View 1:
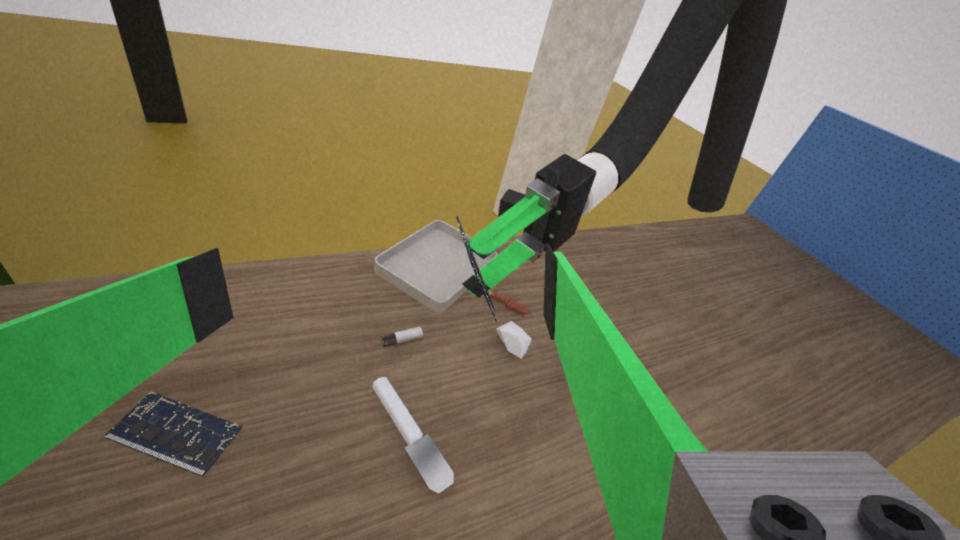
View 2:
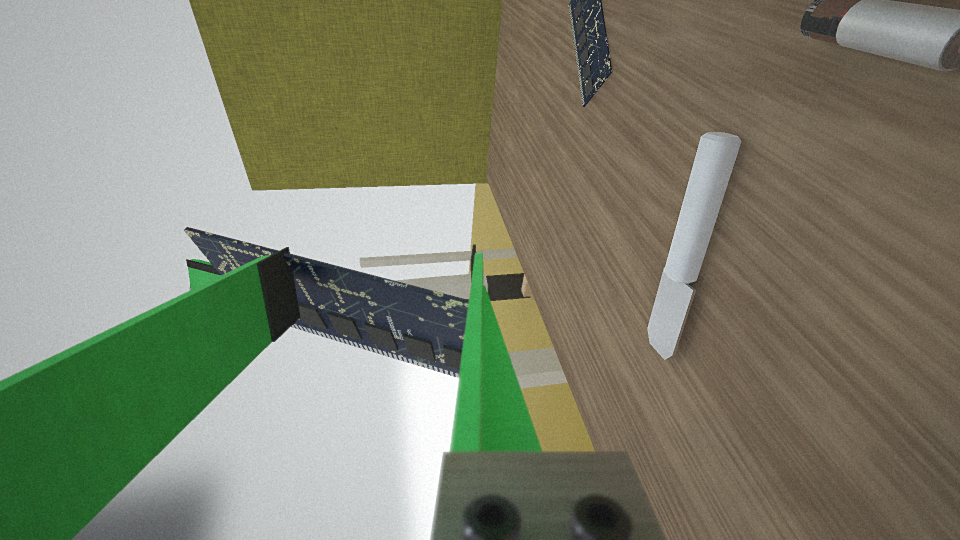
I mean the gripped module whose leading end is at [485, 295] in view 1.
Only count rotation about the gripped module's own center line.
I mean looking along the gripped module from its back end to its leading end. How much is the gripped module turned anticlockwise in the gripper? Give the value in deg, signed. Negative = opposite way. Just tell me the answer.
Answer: -18
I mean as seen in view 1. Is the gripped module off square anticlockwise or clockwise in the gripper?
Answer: Anticlockwise
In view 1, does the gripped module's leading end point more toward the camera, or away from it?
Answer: Toward
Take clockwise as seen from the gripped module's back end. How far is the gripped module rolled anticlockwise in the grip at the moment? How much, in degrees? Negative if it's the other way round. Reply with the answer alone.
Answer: -18
